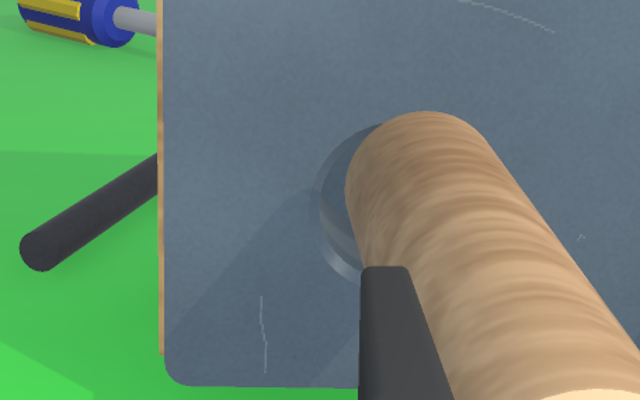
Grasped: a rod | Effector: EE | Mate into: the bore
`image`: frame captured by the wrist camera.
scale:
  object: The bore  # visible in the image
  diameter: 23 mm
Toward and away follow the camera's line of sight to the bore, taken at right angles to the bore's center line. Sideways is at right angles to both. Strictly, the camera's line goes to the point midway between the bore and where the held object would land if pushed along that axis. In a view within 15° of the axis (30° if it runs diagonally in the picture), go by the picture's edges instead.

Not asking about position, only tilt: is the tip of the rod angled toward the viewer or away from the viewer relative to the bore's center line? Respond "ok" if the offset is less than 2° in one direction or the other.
ok
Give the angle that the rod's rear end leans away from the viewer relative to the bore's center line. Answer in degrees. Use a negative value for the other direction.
0
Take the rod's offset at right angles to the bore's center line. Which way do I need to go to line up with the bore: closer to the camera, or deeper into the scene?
Deeper into the scene.
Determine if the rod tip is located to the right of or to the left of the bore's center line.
Right
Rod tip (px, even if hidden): (420, 184)
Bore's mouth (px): (397, 209)
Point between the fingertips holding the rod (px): (521, 383)
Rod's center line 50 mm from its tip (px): (487, 323)
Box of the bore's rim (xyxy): [320, 133, 474, 281]
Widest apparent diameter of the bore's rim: 156 px
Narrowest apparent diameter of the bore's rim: 146 px
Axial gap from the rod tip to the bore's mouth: 0.0107 m
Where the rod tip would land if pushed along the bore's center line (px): (410, 163)
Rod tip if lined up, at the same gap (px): (406, 232)
